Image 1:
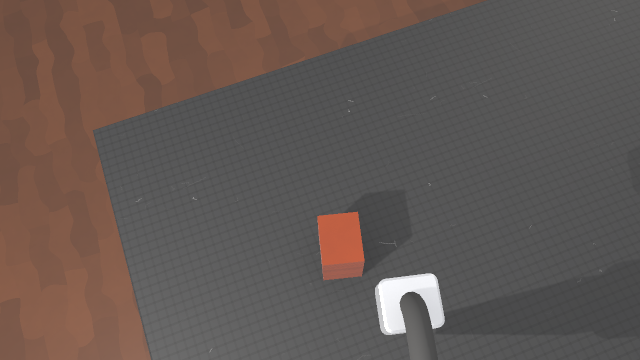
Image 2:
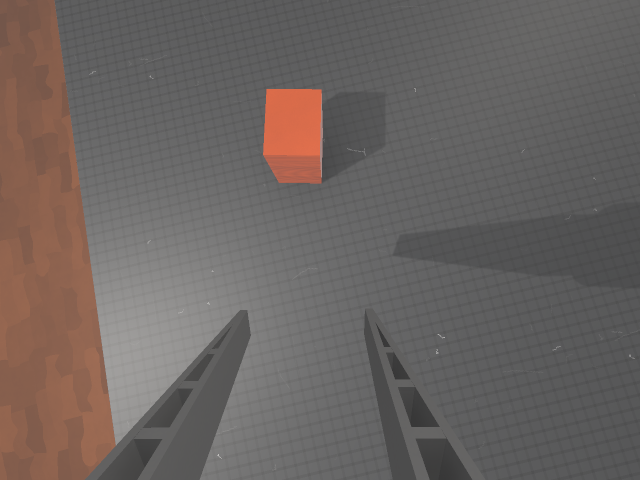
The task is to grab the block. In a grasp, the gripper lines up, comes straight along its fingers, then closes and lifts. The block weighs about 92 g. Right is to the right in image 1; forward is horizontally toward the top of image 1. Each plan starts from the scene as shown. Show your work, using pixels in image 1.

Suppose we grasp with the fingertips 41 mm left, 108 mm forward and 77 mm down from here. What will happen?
Open fingertips: [300, 266] and [355, 258]
Their height above the table: 19 mm
Way in: a finger hits the block at [363, 261].
Answer: A finger hits the block on the way in.

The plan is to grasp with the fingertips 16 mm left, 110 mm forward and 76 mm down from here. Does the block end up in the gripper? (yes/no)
Open fingertips: [326, 264] and [381, 256]
Their height above the table: 20 mm
Way in: a finger hits the block at [327, 264].
Answer: no

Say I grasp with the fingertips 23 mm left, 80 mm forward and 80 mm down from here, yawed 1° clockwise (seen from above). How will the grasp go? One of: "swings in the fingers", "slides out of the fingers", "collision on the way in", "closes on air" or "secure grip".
Open fingertips: [318, 295] and [374, 288]
Their height above the table: 17 mm
Way in: clear.
Between the pads: nothing. They close 12 mm to the side of it.
Answer: closes on air

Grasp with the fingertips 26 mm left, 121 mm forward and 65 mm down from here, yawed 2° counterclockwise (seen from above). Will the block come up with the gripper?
Open fingertips: [315, 251] and [370, 241]
Their height above the table: 31 mm
Way in: clear.
The fingers overlap it by 31 mm from their tips.
Width at the pads: 37 mm
Once gripped, the pads press on it head-on.
Weight: about 92 g
Center of mass: [340, 247]
The pads can hold that.
Answer: Yes.

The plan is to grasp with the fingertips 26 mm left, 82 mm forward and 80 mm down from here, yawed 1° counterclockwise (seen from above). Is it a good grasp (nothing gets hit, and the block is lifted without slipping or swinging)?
Open fingertips: [315, 295] and [371, 285]
Their height above the table: 16 mm
Way in: clear.
Between the pads: nothing. They close 9 mm to the side of it.
Answer: No
